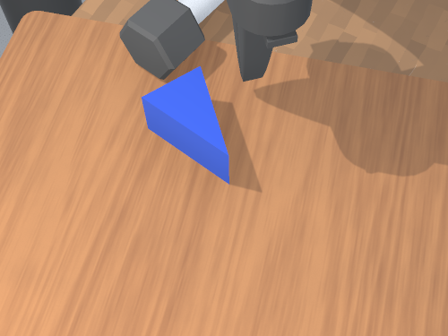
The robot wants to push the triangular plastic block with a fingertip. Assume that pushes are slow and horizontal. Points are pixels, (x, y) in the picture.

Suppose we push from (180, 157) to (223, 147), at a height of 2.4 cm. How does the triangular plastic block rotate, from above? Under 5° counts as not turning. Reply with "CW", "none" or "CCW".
CCW
